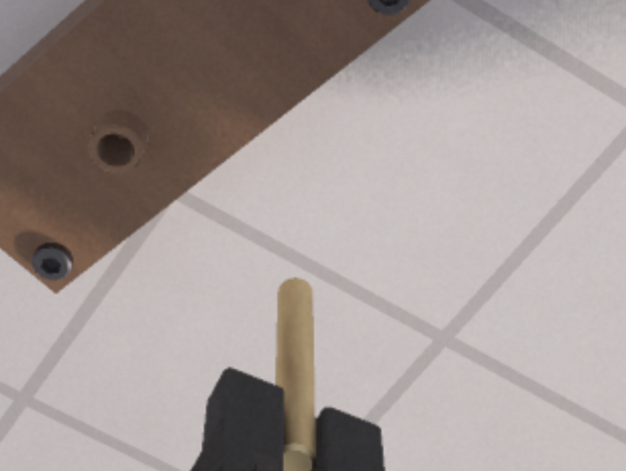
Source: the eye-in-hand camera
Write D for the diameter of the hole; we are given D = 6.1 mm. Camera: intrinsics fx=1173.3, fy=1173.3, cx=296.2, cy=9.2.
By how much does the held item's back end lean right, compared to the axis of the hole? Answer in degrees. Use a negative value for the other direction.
1

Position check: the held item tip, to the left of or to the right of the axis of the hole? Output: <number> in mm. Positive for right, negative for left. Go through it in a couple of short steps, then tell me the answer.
Leading end at [295, 290], hole at [115, 150]
Gap along the axis ≈ 0.4 mm
Pushed straight in, it lands at [295, 289]
Its miss has a component of 202.7 px right
Scale that way ≈ 6.12 px/mm
Offset = 202.7 / 6.12 = 33.1 mm
Final answer: 33.1

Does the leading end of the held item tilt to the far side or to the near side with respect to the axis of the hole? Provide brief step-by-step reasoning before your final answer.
If it were straight, the held item would be seen about 39° from end-on
It's seen about 33° from end-on
Its back end leans 39 - 33 = 6° to the near side, so its leading end points to the far side
Final answer: far side

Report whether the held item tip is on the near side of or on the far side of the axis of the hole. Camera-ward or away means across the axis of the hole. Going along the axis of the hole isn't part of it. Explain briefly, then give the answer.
Leading end at [295, 290], hole at [115, 150]
Gap along the axis ≈ 0.4 mm
Pushed straight in, it lands at [295, 289]
Its miss has a component of 104.4 px to the far side
Scale that way ≈ 5.03 px/mm
Offset = 104.4 / 5.03 = 20.8 mm
Final answer: far side
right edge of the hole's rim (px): [134, 153]
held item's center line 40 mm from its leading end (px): [294, 458]
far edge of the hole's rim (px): [113, 166]
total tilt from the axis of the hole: 6 deg
